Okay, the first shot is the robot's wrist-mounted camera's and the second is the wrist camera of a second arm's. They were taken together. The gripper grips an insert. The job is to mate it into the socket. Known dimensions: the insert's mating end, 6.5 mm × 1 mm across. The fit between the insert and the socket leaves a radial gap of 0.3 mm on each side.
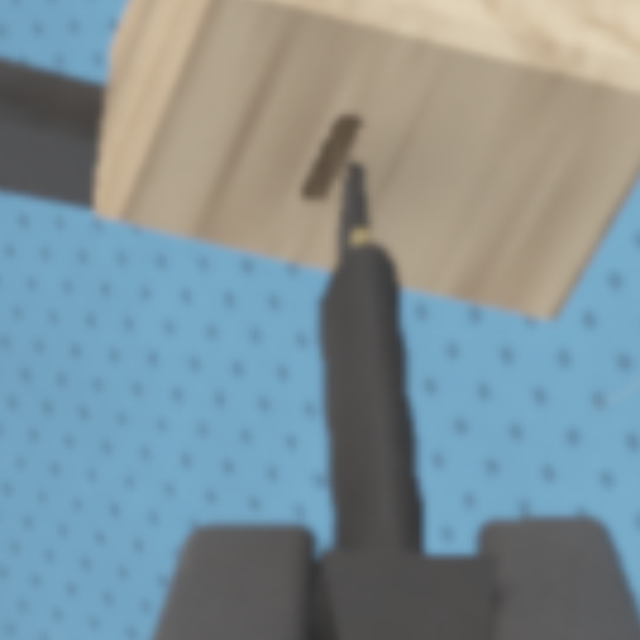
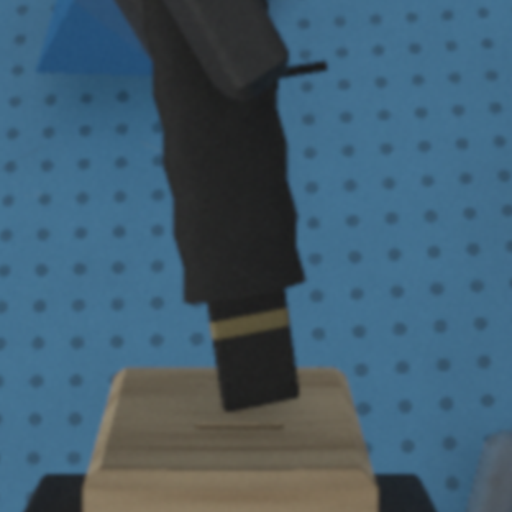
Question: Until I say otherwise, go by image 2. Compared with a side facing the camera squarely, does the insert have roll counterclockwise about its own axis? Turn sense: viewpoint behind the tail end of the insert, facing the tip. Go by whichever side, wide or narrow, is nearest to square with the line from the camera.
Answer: Yes
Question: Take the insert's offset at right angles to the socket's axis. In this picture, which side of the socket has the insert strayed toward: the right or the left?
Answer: It has strayed toward the right.
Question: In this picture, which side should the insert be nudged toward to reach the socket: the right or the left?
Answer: It should be nudged toward the left.
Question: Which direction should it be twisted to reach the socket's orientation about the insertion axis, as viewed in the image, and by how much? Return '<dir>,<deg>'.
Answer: clockwise,12
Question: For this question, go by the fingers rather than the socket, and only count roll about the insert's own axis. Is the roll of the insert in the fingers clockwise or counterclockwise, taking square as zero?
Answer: Clockwise
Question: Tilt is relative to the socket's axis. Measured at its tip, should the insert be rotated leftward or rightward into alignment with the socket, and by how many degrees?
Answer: Leftward, 8°
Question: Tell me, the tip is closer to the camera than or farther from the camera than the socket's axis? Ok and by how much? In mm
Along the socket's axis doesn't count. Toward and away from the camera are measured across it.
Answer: Farther, 1.7 mm
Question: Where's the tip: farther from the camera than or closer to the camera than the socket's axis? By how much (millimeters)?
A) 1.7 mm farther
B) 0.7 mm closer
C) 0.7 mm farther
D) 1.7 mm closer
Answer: A
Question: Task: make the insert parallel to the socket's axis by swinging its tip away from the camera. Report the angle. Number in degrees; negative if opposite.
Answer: 0
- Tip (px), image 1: [349, 204]
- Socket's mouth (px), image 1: [332, 159]
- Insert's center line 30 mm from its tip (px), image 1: [383, 588]
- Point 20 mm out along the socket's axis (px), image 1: [332, 433]
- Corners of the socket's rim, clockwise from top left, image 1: [338, 113], [366, 120], [326, 204], [299, 197]
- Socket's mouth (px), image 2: [239, 426]
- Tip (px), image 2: [261, 404]
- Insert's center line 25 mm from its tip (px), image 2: [218, 103]
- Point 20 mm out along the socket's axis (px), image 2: [239, 183]
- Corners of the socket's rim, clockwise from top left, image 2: [195, 422], [282, 422], [283, 429], [194, 429]
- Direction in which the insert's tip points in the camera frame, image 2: [0.14, 0.99, 0.00]
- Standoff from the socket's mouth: 1.3 mm
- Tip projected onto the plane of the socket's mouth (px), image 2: [261, 419]
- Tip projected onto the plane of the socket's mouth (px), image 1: [349, 188]
